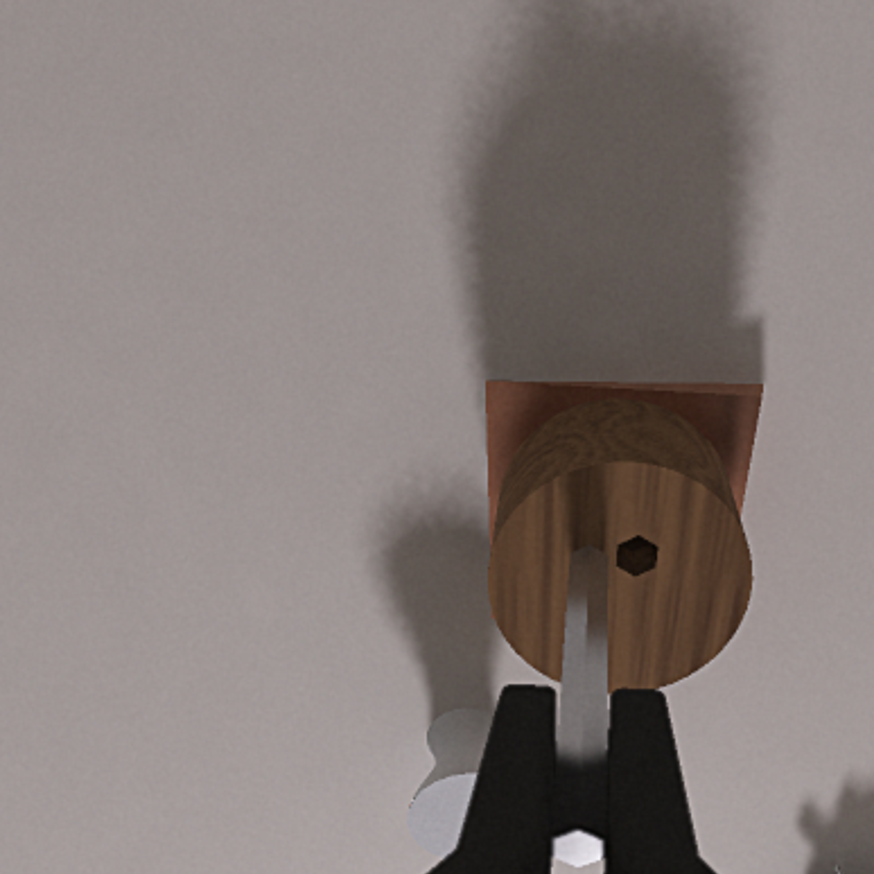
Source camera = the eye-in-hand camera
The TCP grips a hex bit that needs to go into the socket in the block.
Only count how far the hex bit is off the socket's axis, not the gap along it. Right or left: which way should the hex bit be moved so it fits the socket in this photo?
right
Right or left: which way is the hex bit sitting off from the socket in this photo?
left
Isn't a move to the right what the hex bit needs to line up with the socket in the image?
Yes
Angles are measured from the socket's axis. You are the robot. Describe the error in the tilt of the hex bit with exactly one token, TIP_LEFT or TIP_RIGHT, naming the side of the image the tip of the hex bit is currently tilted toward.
TIP_RIGHT
